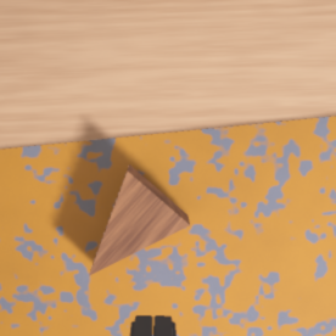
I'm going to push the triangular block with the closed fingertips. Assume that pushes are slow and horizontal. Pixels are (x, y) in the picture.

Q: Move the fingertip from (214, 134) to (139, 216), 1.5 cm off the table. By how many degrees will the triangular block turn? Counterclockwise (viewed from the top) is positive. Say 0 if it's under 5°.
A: 0
